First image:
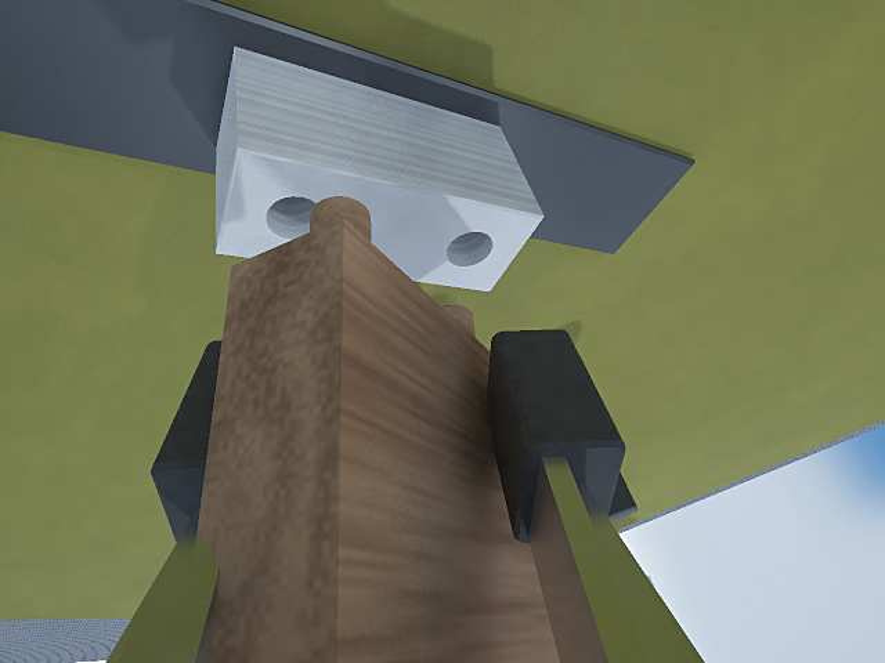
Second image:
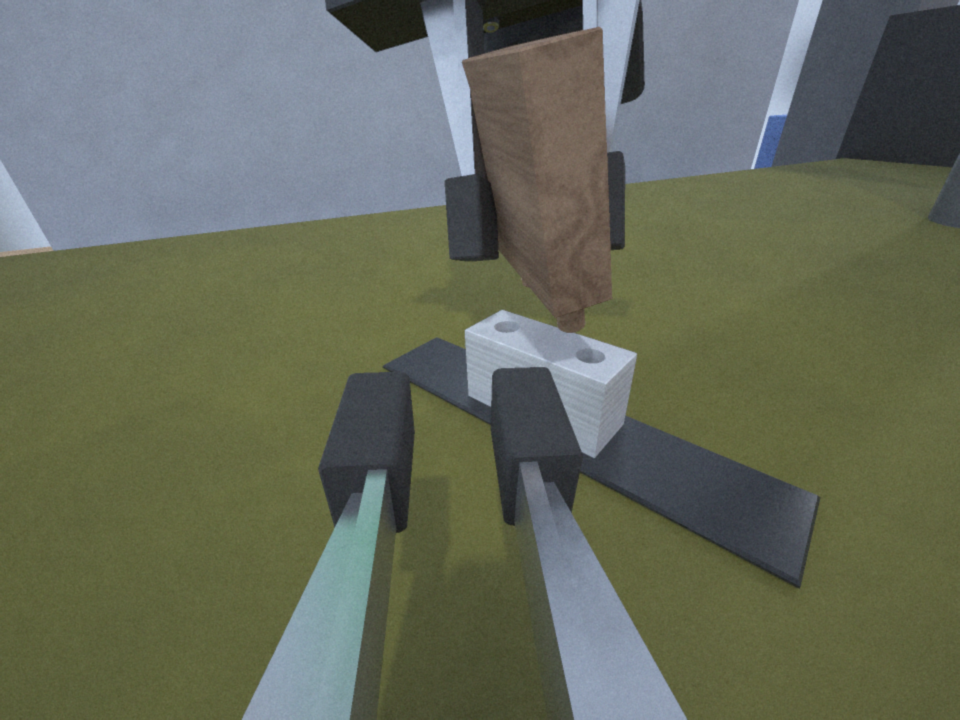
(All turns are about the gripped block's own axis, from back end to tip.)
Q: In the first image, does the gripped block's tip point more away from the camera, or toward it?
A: away
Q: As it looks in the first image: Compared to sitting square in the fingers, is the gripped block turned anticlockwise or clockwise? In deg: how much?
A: anticlockwise, 31 degrees
